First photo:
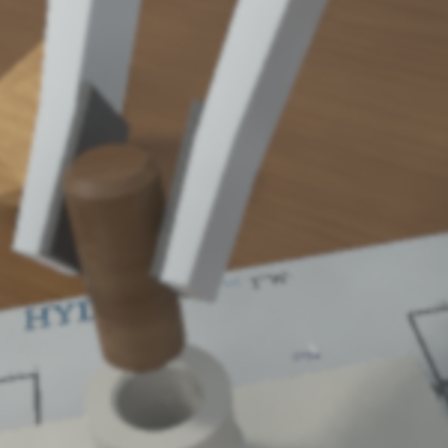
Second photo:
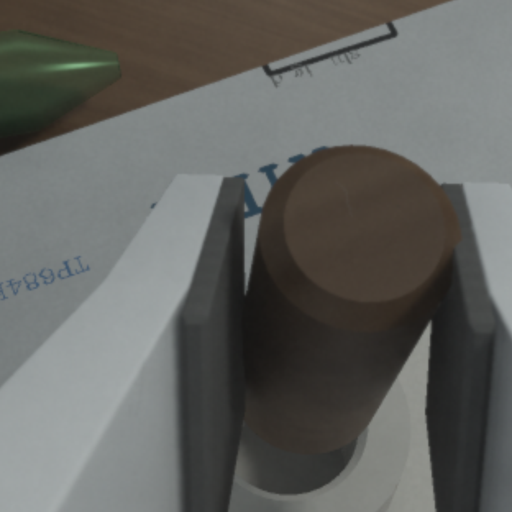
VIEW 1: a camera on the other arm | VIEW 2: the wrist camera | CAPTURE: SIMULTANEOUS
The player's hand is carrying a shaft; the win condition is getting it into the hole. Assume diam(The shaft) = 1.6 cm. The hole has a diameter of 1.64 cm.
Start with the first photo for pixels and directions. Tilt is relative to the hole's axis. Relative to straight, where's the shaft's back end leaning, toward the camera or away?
It's leaning away from the camera.
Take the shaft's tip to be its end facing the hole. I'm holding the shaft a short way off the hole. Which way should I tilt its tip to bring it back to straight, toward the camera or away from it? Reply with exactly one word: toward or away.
away
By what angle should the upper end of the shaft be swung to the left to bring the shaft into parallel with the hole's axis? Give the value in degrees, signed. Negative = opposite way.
-1
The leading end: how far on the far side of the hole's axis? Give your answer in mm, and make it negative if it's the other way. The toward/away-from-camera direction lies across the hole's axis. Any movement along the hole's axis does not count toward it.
0.7
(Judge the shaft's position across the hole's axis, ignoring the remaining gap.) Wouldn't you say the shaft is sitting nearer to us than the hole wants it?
No
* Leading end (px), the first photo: (145, 350)
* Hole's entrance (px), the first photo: (158, 394)
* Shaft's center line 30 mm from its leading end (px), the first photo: (118, 214)
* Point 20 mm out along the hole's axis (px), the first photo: (146, 320)
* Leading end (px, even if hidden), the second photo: (304, 385)
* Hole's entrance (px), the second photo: (288, 423)
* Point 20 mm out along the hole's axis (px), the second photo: (296, 353)
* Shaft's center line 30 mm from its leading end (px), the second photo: (346, 276)
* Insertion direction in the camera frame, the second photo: [-0.07, 0.43, 0.90]
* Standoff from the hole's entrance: 11.9 mm
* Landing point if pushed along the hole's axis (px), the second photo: (299, 425)
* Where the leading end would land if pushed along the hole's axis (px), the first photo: (152, 392)
